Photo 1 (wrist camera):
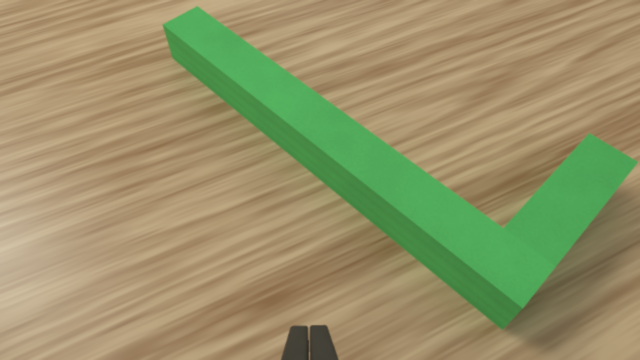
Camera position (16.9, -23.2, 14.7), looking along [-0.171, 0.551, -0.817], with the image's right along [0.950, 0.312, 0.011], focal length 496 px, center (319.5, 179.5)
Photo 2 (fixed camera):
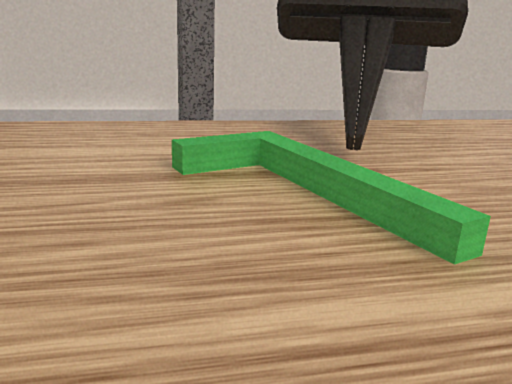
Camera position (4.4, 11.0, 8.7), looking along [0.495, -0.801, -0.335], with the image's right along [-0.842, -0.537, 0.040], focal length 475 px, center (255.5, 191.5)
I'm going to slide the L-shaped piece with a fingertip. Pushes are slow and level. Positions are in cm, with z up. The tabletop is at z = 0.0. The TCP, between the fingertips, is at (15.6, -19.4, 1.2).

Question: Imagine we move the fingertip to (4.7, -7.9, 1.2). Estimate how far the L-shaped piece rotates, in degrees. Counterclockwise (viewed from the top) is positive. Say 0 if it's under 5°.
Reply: 0
